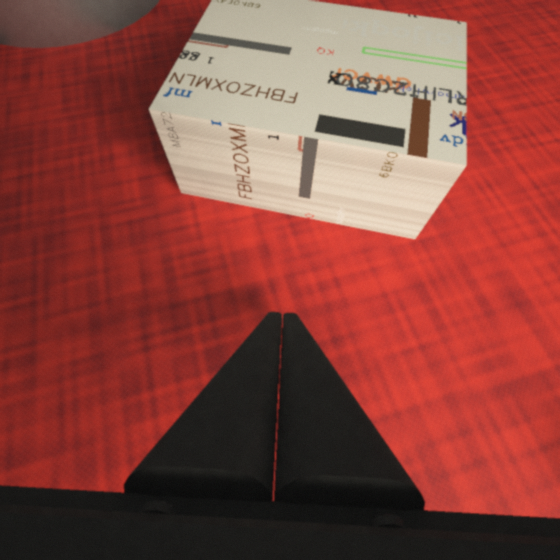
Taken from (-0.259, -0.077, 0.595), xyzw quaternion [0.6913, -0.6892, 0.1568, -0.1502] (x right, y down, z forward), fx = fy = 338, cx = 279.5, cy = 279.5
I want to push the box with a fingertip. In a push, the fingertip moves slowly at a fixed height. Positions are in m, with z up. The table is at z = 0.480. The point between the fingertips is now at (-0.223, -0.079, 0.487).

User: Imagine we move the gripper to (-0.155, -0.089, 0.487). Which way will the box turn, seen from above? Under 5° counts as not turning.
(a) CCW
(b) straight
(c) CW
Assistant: b

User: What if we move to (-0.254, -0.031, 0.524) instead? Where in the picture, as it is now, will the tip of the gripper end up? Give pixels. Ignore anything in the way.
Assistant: (41, 410)

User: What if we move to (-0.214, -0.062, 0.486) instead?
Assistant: (234, 295)

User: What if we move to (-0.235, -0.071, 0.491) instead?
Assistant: (256, 353)

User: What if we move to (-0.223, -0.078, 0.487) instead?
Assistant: (279, 320)

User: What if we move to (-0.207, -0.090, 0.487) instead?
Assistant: (313, 276)

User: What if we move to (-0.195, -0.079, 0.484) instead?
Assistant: (282, 253)
